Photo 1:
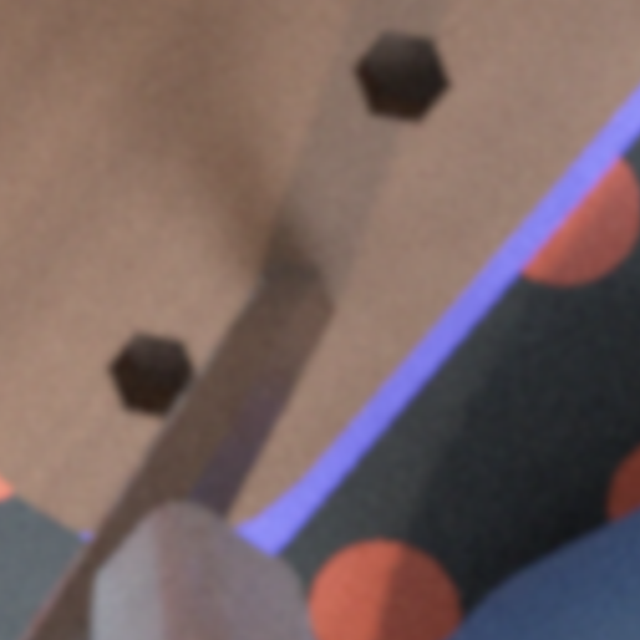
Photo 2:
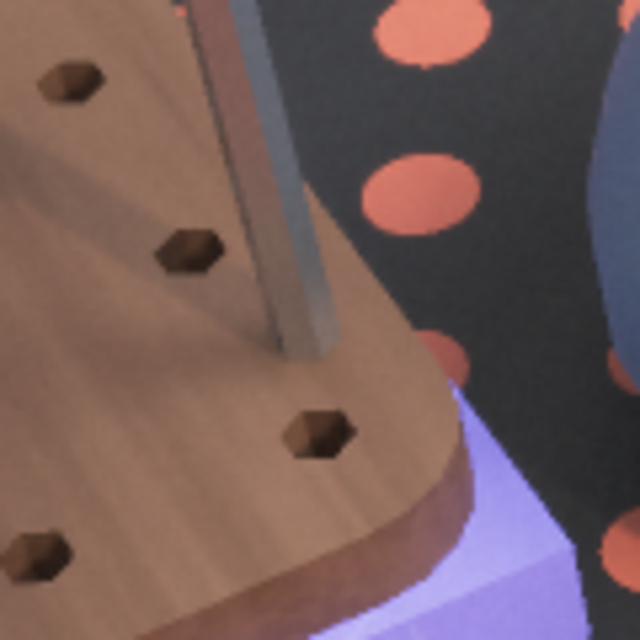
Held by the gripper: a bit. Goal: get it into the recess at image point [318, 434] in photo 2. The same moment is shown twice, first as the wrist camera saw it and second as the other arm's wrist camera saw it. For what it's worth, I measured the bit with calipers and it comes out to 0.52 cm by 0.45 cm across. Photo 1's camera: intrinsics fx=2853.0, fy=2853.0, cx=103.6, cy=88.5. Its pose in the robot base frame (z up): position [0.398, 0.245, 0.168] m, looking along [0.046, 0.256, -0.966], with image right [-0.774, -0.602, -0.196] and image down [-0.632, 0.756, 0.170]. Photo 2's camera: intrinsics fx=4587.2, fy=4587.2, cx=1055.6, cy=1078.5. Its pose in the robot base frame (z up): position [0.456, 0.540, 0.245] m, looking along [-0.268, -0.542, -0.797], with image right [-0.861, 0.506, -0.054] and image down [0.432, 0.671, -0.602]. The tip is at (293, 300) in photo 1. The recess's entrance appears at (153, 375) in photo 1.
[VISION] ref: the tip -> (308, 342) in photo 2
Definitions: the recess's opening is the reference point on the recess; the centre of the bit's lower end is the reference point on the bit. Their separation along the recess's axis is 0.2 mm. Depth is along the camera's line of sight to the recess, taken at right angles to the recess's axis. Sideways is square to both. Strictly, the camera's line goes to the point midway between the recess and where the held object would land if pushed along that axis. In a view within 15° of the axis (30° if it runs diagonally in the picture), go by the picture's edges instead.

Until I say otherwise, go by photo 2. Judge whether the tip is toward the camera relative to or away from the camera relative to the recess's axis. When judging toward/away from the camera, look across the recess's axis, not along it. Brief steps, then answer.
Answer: Photo 2: tip at (308, 342), recess at (318, 434)
Photo 1: tip at (293, 300), recess at (153, 375)
Let g be the gap along the axis, d the offset away from photo 2's camera, and s the offset to the right in photo 2
s ≈ 1.0 mm
In photo 2 it looks 6.7 mm out along the axis: 0.73 g + 0.69 d = 6.7
In photo 1 it looks -8.2 mm out along the axis: 0.32 g - 0.89 d + 0.33 s = -8.2
Solving: g = 0.1 mm, d = 9.6 mm
Answer: away
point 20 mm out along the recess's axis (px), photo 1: (84, 478)
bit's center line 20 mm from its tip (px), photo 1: (239, 392)
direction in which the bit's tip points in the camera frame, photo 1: [0.20, -0.16, 0.96]
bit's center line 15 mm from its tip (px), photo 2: (268, 190)
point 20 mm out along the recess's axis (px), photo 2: (266, 229)
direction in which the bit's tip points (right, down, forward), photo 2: [0.06, 0.60, 0.80]
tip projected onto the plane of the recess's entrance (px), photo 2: (309, 343)
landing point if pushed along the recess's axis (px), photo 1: (294, 299)
